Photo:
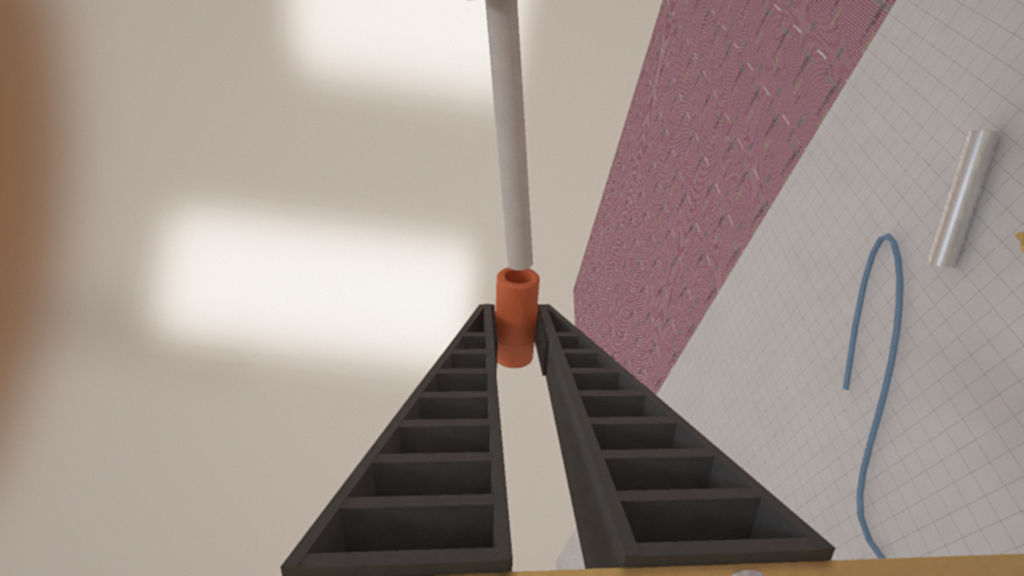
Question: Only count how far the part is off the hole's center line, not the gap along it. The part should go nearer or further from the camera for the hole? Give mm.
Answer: Nearer, 1.6 mm.
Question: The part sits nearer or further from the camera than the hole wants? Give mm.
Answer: Further, 1.6 mm.
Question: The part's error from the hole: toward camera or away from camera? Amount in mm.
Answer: Away from camera, 1.6 mm.
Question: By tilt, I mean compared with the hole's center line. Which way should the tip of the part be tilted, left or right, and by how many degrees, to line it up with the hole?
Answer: Left, 7 degrees
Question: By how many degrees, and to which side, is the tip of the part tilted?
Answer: 7° to the right
